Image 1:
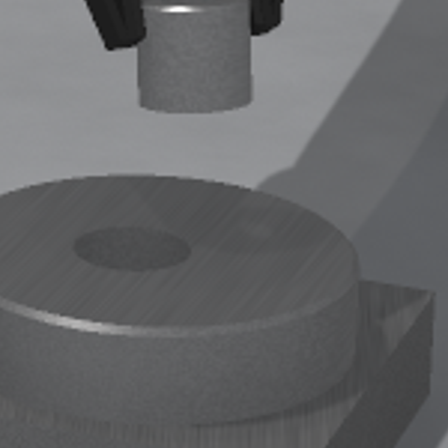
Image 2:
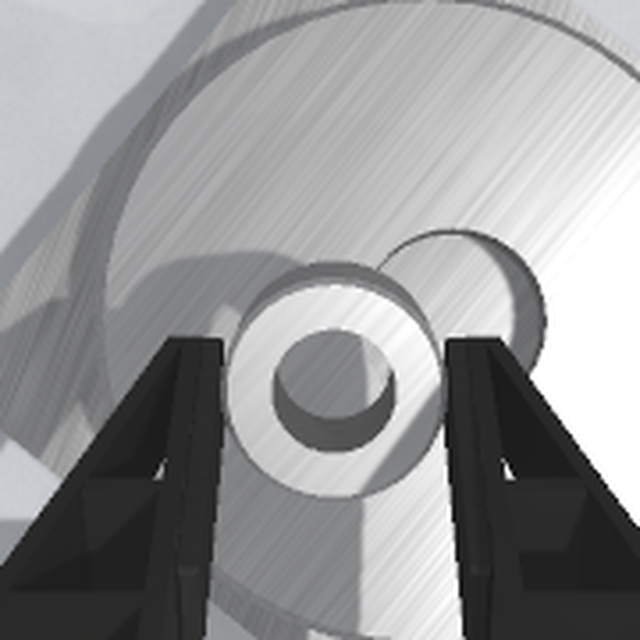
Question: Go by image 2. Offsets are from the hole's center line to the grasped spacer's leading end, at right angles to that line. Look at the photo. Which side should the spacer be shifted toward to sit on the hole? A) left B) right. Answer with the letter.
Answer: B
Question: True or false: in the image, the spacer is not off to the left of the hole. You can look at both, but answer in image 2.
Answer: False
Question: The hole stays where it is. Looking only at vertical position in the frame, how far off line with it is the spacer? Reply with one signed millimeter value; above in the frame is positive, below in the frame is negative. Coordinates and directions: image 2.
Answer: -5 mm
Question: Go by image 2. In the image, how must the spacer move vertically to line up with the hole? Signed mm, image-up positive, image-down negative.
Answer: +5 mm
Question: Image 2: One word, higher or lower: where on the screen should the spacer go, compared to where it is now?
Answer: higher
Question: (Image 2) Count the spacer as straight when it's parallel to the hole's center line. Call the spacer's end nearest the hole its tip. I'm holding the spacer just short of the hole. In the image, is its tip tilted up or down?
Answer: Up
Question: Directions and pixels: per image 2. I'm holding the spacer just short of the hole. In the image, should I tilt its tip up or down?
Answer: Down
